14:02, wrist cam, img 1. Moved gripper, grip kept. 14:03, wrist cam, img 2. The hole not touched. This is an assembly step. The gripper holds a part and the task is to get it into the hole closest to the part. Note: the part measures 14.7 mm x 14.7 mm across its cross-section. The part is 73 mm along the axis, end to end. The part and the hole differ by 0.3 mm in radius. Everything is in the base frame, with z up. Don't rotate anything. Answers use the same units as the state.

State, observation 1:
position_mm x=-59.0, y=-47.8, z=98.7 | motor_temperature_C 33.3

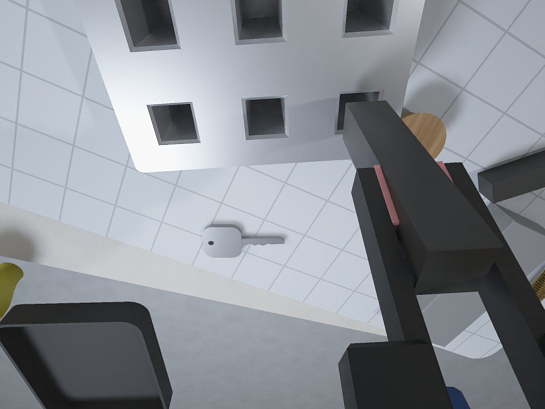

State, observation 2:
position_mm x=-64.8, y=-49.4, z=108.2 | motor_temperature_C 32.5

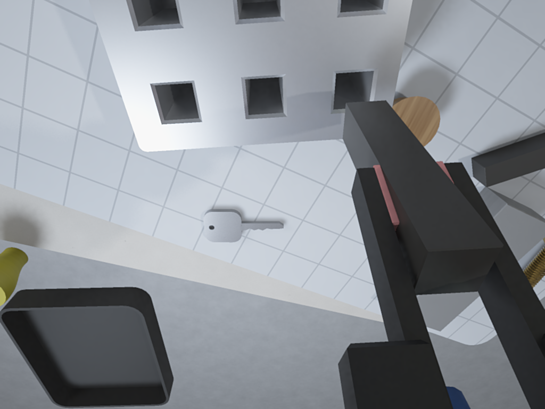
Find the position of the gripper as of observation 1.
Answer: x=-59.0, y=-47.8, z=98.7

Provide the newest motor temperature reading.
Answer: 32.5 C
